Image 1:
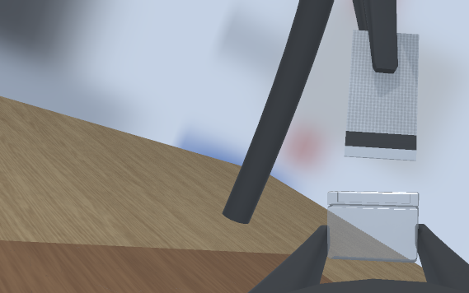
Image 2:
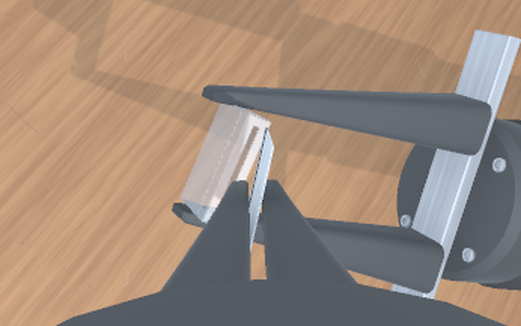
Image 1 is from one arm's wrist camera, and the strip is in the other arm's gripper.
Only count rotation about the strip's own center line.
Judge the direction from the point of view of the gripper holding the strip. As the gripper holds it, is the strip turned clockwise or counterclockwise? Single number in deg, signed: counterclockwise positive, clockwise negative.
-15

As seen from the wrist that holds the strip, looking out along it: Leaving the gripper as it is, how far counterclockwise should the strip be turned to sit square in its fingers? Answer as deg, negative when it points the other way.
15

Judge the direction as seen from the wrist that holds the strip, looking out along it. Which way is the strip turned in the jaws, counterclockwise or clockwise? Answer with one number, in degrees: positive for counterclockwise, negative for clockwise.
-15

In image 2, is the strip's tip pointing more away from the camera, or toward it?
Away
